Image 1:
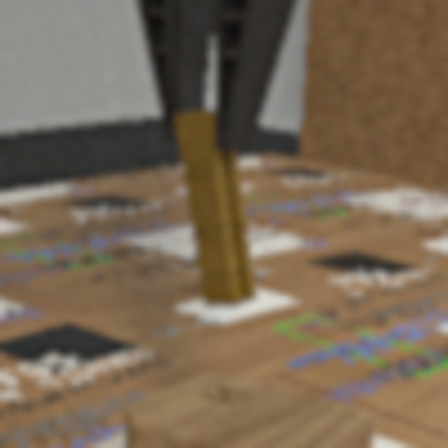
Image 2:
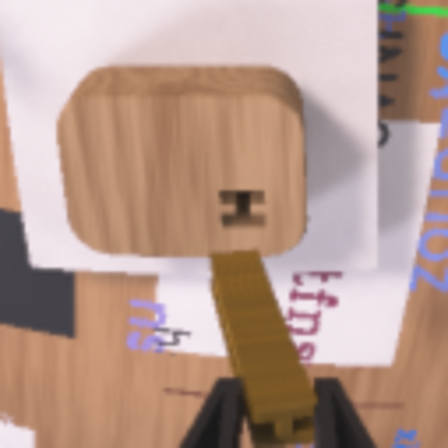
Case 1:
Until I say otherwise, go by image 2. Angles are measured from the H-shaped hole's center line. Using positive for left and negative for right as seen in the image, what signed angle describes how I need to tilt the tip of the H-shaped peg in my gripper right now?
-12°

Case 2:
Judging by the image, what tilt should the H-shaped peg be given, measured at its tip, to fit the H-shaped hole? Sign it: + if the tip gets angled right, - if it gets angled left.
12°

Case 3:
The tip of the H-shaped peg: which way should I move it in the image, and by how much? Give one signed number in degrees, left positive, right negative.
-12°

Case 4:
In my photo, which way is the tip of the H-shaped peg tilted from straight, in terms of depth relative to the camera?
Away from the camera
